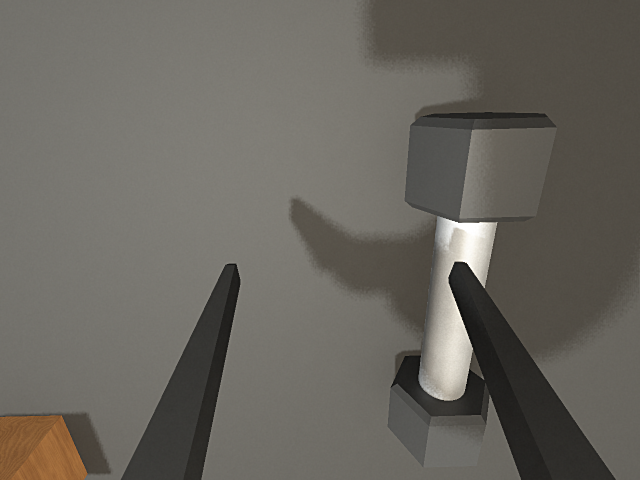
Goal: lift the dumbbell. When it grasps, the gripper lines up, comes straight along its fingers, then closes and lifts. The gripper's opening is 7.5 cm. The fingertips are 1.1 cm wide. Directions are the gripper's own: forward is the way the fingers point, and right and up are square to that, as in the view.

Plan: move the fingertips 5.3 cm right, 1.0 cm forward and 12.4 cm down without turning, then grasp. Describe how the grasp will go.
It swings in the fingers, since they grip too far from its center of mass.

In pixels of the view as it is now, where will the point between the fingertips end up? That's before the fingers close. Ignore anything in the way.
(418, 390)
